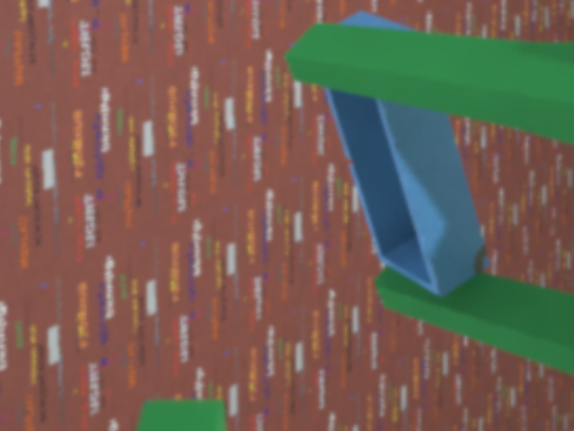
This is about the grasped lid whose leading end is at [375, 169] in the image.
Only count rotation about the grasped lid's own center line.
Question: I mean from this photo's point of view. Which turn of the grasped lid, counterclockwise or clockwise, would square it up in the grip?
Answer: Clockwise
